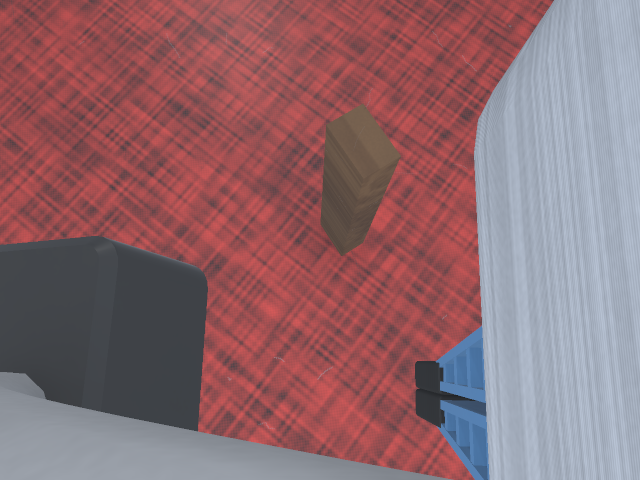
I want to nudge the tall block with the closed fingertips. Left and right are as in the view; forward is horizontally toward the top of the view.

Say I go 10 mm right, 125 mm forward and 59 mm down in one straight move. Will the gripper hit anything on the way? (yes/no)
no
